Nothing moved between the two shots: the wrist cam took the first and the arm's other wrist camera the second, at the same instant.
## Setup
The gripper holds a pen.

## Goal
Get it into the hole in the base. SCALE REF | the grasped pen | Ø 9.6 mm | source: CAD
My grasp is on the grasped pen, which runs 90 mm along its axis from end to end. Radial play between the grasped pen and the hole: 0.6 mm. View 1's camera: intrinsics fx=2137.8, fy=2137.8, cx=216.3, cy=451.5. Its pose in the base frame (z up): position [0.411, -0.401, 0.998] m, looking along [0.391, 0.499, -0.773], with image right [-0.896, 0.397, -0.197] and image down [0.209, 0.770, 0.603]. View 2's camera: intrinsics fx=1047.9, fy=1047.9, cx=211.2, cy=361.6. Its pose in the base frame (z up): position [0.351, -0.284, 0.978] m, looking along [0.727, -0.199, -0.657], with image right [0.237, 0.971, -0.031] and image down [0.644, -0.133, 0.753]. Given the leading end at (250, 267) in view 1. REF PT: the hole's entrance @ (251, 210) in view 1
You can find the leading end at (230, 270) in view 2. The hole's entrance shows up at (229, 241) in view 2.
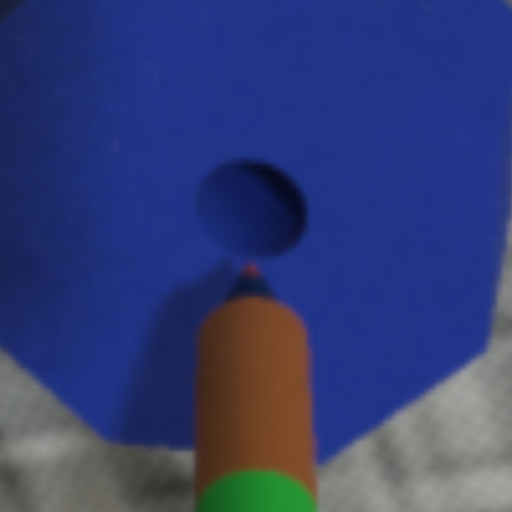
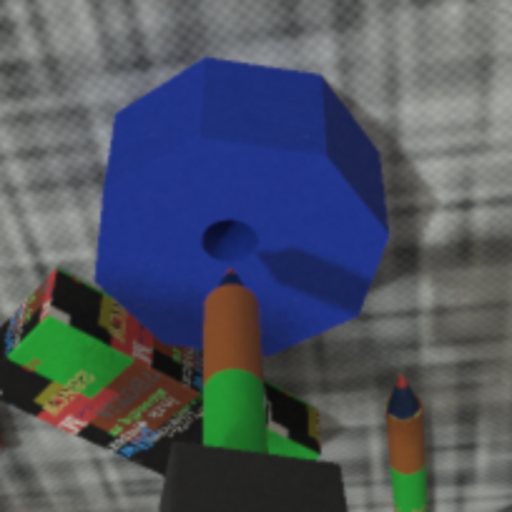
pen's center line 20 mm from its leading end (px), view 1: (253, 399)
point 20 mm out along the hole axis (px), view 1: (208, 329)
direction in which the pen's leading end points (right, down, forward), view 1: [0.00, -0.61, 0.79]
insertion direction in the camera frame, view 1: [0.20, -0.60, 0.77]
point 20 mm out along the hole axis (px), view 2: (227, 317)
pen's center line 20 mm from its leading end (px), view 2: (232, 334)
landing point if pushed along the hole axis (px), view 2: (231, 234)
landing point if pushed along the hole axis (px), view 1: (269, 212)

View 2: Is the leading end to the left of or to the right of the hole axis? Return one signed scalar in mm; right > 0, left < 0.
0.3

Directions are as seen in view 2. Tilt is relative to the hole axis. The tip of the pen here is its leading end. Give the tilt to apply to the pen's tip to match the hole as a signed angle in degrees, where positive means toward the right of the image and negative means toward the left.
+2°

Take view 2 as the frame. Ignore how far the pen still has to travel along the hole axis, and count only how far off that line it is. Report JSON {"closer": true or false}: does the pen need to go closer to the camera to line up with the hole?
{"closer": false}

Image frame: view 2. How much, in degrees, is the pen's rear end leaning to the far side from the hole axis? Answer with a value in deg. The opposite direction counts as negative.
-11

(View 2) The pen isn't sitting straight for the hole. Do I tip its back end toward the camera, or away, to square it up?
Away
